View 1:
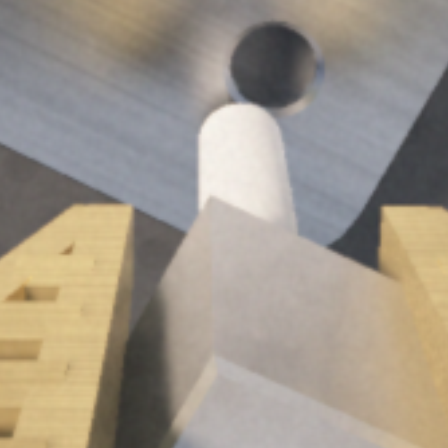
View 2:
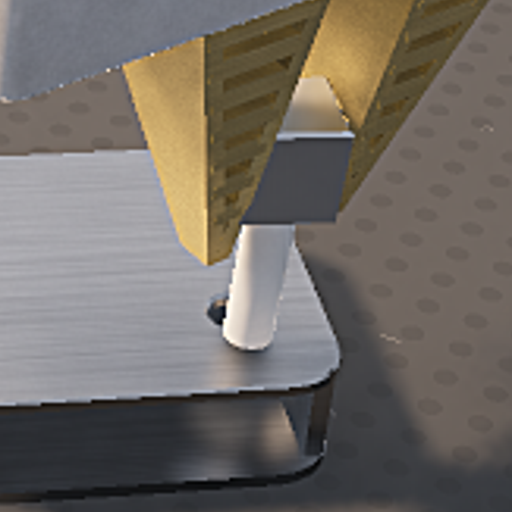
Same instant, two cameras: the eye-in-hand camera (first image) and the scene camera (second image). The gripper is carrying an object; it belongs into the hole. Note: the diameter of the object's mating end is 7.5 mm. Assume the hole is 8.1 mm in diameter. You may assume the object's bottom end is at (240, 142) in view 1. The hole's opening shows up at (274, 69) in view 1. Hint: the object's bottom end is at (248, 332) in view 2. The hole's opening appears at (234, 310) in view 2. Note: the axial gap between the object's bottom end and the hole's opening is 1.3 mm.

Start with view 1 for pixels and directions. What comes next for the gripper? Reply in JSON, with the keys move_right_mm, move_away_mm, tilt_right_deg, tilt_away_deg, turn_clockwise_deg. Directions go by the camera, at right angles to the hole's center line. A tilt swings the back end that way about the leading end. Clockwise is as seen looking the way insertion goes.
{"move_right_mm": 3.9, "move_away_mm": -6.0, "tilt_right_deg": 0, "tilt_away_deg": -3, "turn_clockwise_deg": 0}
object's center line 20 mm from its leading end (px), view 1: (251, 268)
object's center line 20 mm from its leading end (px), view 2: (268, 229)
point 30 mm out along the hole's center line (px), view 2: (256, 151)
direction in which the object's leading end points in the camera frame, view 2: [-0.08, 0.80, 0.60]
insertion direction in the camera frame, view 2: [-0.05, 0.82, 0.58]
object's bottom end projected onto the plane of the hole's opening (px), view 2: (247, 339)
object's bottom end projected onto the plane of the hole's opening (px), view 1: (240, 136)
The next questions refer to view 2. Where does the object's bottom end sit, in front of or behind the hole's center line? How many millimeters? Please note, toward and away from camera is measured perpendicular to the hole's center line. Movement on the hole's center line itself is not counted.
in front, 7 mm
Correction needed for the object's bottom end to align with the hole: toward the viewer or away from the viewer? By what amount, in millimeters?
away, 7 mm
